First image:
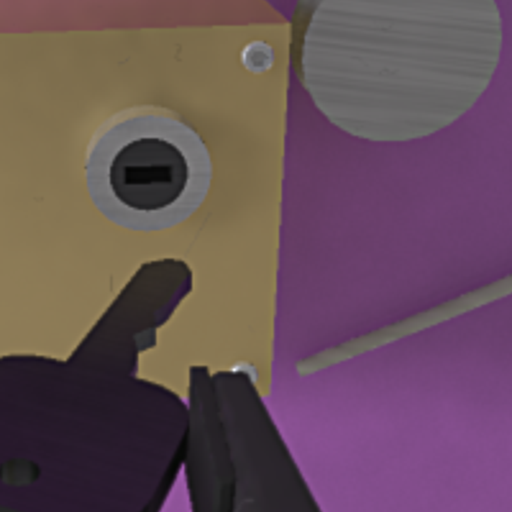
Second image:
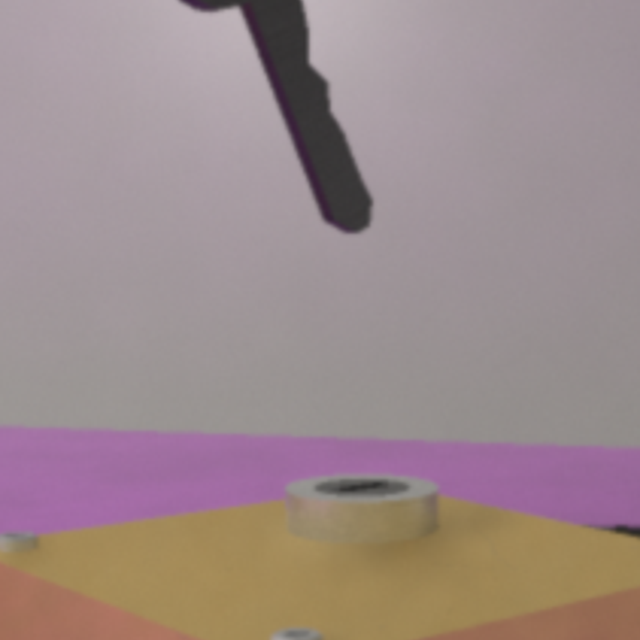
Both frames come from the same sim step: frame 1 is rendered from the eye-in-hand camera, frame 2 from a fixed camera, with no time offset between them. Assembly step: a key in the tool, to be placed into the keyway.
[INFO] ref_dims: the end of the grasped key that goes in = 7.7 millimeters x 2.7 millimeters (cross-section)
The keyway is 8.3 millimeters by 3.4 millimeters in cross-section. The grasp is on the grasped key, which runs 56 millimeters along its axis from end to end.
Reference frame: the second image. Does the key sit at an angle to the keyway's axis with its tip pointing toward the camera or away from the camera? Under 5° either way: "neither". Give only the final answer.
Away
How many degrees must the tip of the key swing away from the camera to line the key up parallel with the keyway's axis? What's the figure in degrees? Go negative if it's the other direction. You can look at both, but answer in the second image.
-13
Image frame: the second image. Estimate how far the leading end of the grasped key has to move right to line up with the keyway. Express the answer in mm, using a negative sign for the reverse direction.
-0.1
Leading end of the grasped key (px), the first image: [175, 268]
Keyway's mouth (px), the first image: [148, 174]
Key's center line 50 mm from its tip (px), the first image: [25, 480]
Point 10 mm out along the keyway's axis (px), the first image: [154, 197]
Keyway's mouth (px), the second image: [362, 487]
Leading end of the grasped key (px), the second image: [358, 230]
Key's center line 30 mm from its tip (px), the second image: [272, 5]
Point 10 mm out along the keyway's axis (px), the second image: [361, 417]
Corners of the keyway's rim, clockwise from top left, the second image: [331, 489], [378, 482], [392, 485], [346, 492]
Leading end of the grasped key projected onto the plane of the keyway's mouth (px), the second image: [362, 487]
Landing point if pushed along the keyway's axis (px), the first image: [149, 174]
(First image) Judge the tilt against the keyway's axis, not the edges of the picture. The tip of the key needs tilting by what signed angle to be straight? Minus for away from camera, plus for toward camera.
+9°
